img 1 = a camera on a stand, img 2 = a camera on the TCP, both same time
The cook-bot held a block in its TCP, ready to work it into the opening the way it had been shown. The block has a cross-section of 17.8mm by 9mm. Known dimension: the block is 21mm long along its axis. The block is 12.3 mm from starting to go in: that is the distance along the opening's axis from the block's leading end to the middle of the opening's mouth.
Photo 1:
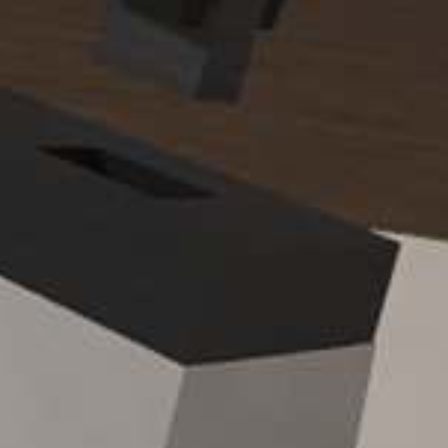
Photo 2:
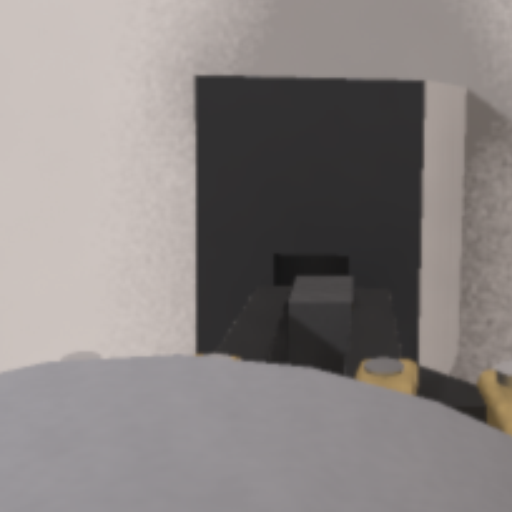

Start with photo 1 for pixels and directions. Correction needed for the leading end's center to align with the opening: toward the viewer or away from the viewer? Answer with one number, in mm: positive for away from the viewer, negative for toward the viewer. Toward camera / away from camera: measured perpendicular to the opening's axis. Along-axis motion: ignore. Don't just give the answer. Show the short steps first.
Photo 1: leading end at (162, 81), opening at (127, 172)
Photo 2: leading end at (324, 330), opening at (310, 316)
Let g be the gap along the axis, d the offset away from photo 1's camera, and s the offset to the right in photo 1
s ≈ 1.6 mm
In photo 1 it looks 12.6 mm out along the axis: 0.98 g + 0.21 d = 12.6
In photo 2 it looks 1.2 mm out along the axis: 0.22 g - 0.83 d + 0.51 s = 1.2
Solving: g = 12.3 mm, d = 2.8 mm
Final answer: -2.8
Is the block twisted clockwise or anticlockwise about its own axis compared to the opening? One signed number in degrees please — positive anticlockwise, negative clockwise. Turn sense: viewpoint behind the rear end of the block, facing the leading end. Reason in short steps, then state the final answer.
Across its leading end, its midline runs from (111, 63) to (215, 100)
Matched to the opening, that would run from (111, 63) to (215, 100)
So it's rolled about 0°
Final answer: 0
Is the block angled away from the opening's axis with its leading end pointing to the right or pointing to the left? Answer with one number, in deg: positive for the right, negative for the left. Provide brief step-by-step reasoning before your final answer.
Leading end at (162, 81)
10 mm back along its center line: (182, 7)
If it were straight, that would be at (181, 7)
The difference has a component of 2.0 px to the right
At about 7.86 px/mm, that's 2.0 / 7.86 = 0.3 mm
Its rear end leans asin(0.3 / 10) = 2° that way, so its leading end points to the left
Final answer: -2
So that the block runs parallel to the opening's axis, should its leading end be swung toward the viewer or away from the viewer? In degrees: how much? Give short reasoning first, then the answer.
If it were straight, the block would be seen about 81° from end-on
It's seen about 83° from end-on
Its rear end leans 83 - 81 = 2° away from the viewer, so its leading end points toward the viewer
Final answer: Away, 2°
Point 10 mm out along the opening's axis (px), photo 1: (145, 98)
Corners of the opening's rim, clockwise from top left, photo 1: (34, 147), (97, 146), (222, 197), (159, 199)
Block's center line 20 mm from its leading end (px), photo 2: (319, 360)
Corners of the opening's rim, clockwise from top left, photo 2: (273, 253), (348, 255), (347, 378), (272, 376)
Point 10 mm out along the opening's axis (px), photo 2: (305, 329)
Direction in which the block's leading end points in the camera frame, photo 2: [-0.05, -0.14, 0.99]
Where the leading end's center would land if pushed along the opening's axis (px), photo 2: (329, 314)
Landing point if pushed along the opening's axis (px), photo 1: (140, 170)
